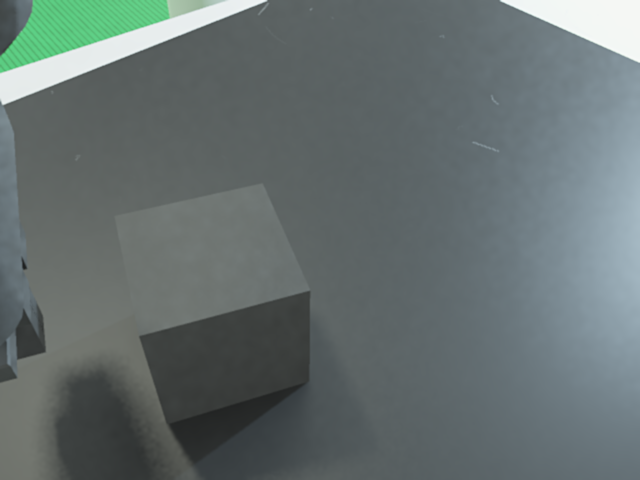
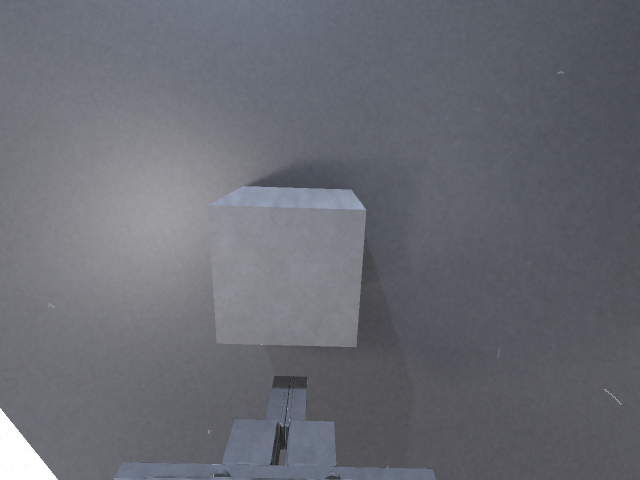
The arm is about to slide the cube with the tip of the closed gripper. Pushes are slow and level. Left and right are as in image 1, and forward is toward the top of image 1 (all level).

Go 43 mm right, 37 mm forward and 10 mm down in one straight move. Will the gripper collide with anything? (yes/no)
yes
